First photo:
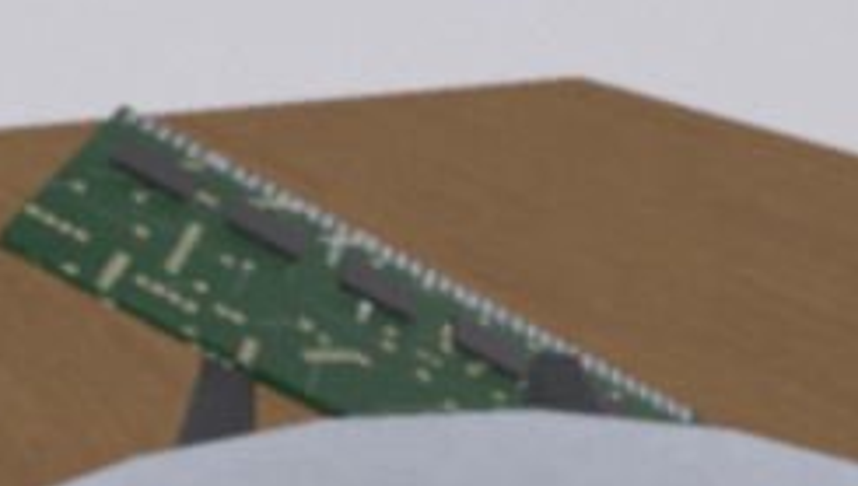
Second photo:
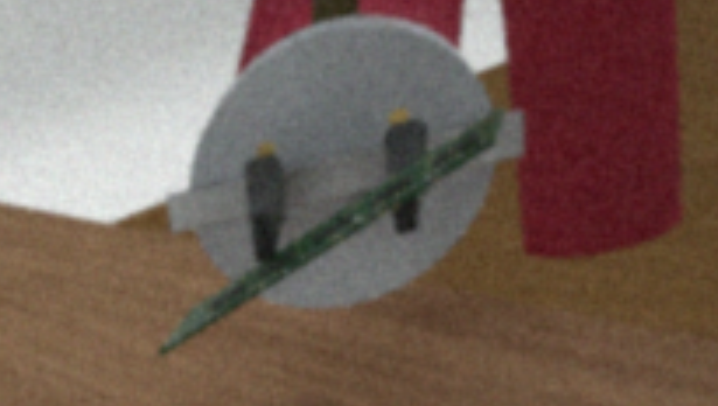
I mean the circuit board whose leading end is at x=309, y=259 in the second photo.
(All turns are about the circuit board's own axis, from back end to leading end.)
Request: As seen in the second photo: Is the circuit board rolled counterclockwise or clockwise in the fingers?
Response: counterclockwise

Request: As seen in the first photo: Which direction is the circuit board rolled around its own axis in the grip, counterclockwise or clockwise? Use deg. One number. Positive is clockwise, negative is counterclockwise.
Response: +26
